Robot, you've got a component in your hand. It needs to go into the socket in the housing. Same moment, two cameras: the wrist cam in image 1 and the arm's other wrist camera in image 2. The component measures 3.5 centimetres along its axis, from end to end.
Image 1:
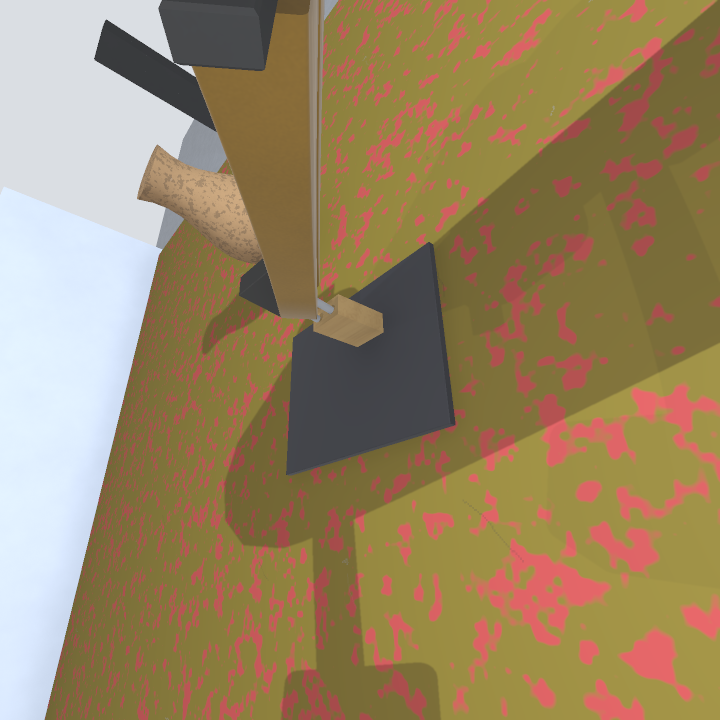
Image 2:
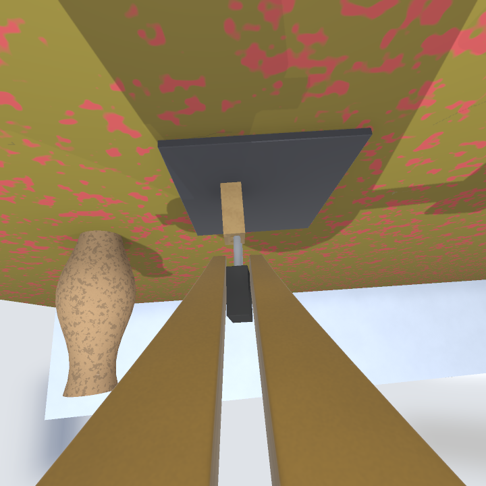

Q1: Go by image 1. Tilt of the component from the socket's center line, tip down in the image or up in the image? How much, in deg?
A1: 7° down
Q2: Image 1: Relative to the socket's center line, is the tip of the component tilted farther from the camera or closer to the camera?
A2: farther
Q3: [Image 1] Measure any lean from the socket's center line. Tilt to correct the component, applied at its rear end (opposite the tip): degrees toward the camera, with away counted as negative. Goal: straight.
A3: -5°
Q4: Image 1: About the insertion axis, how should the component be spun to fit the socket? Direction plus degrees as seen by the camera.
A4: CW 6°
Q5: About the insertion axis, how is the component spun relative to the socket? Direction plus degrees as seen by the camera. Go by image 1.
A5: CCW 6°
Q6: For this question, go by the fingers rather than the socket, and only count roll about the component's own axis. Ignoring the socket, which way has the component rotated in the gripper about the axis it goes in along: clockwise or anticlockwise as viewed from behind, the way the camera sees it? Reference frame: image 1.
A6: anticlockwise
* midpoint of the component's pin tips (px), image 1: (324, 314)
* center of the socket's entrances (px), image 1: (325, 313)
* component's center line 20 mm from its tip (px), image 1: (286, 293)
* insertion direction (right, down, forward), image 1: [0.77, 0.27, 0.58]
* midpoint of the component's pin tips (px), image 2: (237, 240)
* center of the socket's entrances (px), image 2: (234, 239)
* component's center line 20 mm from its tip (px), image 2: (239, 282)
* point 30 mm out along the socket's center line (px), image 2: (239, 305)
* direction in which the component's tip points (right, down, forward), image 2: [-0.04, -0.91, 0.41]
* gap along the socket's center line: 0.9 mm
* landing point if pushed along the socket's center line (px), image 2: (237, 238)
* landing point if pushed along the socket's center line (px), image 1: (326, 315)
